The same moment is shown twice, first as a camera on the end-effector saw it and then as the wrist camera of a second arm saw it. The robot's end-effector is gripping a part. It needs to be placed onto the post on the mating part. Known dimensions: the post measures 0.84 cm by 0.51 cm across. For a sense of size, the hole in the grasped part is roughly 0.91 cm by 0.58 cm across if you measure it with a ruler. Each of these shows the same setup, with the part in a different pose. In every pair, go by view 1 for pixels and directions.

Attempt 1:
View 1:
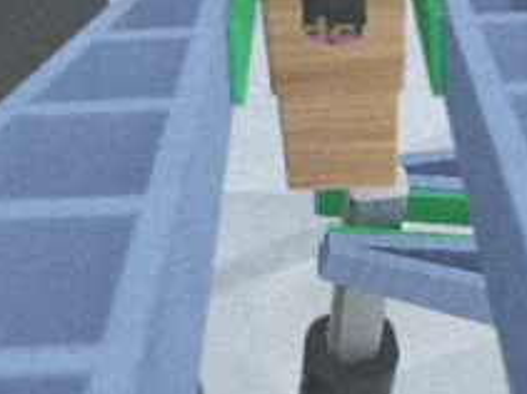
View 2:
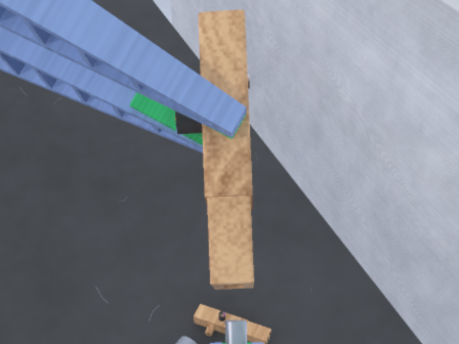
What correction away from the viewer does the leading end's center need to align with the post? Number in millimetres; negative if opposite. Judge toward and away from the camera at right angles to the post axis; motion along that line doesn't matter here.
1.6
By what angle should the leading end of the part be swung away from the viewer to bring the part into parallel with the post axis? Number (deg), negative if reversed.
-1.7

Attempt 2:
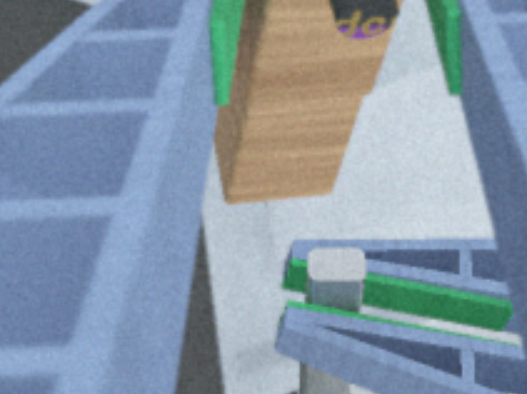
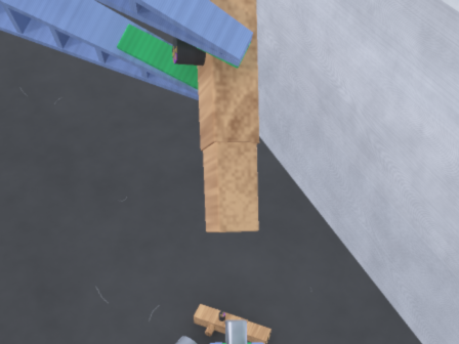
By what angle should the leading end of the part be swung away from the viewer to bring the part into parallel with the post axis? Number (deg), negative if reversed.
-0.1

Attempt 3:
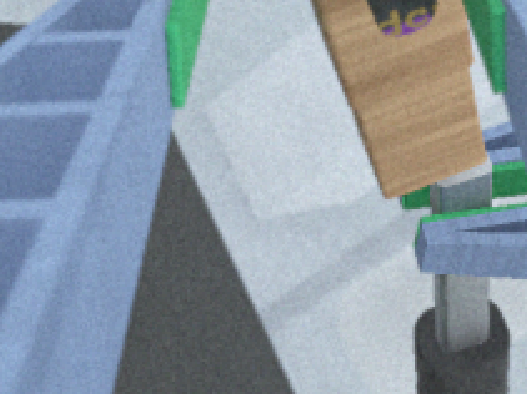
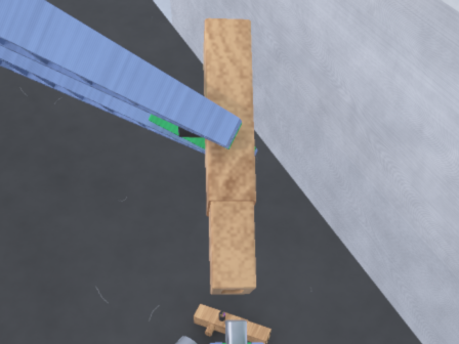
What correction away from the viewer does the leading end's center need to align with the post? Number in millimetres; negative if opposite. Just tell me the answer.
2.1
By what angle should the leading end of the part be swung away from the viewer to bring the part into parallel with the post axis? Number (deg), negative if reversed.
-1.5

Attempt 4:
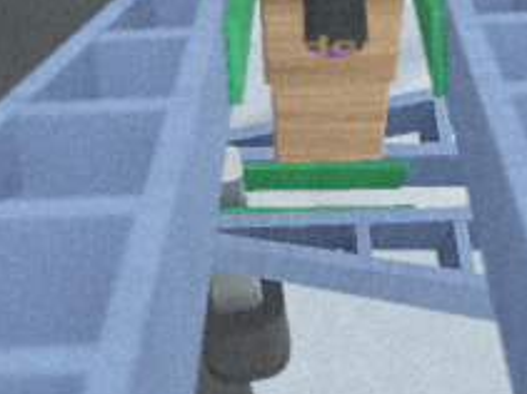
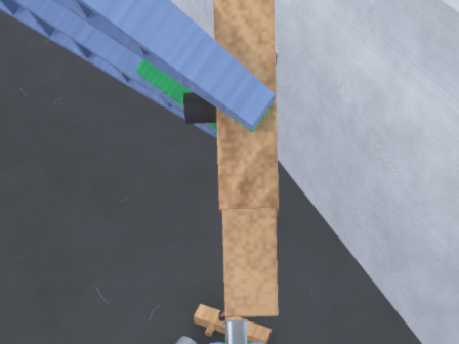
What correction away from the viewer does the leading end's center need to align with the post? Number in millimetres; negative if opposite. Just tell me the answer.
-3.2
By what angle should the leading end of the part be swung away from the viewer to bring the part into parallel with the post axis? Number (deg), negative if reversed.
0.1

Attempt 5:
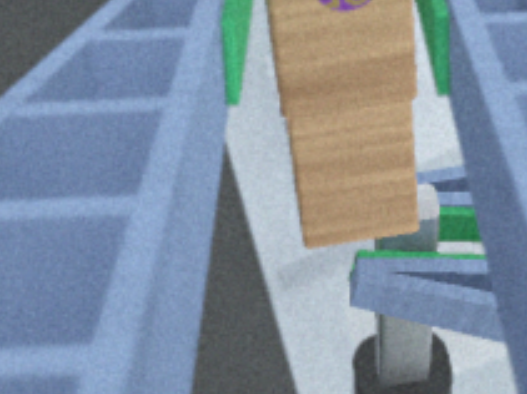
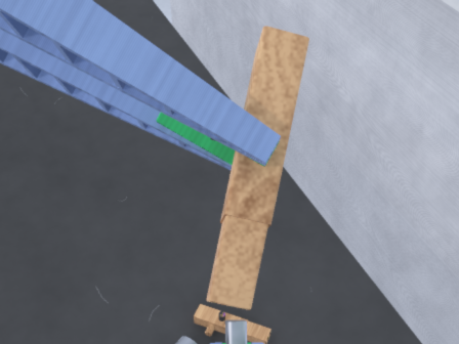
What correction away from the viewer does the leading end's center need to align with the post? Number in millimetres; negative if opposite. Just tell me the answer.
2.7
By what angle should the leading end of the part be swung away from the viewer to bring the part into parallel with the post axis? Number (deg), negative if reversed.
13.2
